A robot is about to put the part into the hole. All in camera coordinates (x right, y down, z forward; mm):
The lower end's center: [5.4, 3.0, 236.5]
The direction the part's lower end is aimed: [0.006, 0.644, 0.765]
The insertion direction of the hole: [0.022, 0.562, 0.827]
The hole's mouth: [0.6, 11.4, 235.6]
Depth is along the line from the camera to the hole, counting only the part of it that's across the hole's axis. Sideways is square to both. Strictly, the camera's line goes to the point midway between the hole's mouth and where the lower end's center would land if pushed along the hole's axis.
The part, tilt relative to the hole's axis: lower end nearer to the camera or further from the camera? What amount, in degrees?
nearer, 6 degrees
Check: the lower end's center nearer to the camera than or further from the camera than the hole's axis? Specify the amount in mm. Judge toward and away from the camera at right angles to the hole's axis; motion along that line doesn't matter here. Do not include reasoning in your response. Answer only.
further, 7.3 mm
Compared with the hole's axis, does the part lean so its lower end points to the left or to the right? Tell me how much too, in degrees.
left, 1 degree
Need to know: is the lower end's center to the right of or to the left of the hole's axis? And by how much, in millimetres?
right, 5.0 mm
